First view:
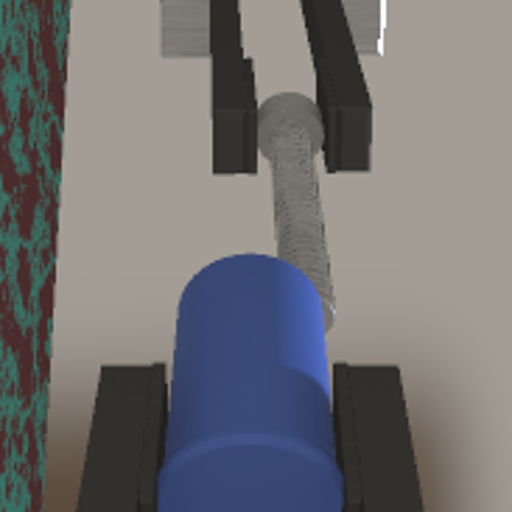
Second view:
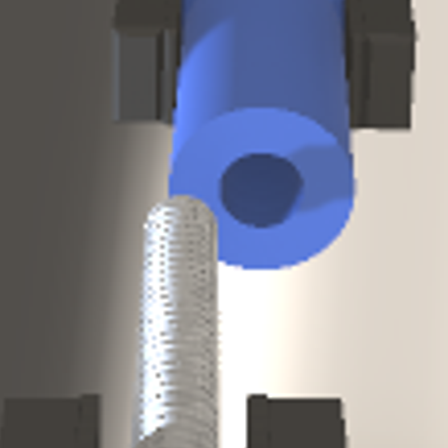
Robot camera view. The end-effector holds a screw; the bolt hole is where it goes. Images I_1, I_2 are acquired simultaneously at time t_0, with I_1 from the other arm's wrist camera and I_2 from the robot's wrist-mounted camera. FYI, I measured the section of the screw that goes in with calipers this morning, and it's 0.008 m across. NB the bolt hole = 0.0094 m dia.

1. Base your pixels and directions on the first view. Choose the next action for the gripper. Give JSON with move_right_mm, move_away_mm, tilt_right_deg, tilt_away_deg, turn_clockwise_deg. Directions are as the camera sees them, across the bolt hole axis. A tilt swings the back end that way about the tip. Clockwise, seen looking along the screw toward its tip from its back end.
{"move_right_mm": -8.5, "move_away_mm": -3.1, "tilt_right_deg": 1, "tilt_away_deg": 4, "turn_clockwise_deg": 0}
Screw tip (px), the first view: [309, 318]
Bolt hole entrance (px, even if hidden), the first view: [250, 315]
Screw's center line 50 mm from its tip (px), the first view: [289, 133]
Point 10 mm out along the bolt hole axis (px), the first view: [250, 274]
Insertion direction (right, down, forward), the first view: [0.00, 0.34, -0.94]
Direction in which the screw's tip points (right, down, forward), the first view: [0.03, 0.40, -0.92]
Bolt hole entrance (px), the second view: [261, 190]
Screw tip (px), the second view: [181, 226]
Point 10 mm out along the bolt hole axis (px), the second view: [261, 242]
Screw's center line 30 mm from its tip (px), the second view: [176, 390]
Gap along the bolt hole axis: 3 mm
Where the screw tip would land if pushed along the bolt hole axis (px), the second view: [183, 210]
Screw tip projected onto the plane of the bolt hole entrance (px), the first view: [310, 332]
